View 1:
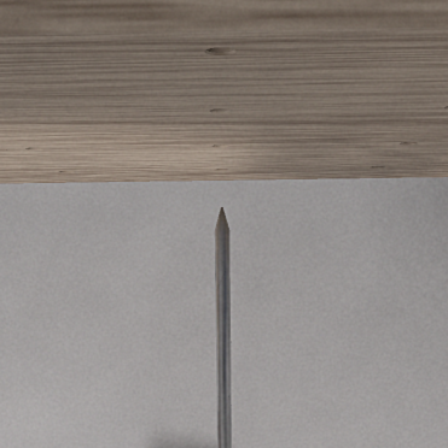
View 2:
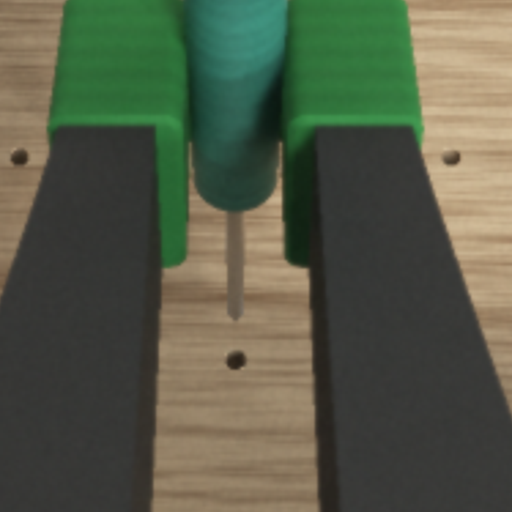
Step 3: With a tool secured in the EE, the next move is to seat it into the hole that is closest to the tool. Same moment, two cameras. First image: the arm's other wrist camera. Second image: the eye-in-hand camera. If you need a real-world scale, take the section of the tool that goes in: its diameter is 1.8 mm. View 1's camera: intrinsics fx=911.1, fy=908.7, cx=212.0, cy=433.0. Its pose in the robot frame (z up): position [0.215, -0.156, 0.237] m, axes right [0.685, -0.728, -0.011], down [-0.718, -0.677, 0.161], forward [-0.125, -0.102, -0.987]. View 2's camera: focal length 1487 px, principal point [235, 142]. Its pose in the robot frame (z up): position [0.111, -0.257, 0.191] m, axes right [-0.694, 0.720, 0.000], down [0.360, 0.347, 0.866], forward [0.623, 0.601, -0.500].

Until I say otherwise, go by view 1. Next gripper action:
It's lined up and straight, so guide it straight in.
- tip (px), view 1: [221, 207]
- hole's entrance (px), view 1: [220, 110]
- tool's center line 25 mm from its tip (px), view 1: [224, 413]
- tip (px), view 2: [235, 321]
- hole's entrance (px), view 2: [235, 359]
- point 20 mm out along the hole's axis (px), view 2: [235, 289]
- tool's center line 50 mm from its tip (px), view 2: [235, 81]
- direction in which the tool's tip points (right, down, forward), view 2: [0.00, 0.50, 0.87]
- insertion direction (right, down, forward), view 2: [0.00, 0.50, 0.87]
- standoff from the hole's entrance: 11.0 mm
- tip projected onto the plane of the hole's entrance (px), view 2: [235, 358]
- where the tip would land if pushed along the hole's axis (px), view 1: [220, 111]
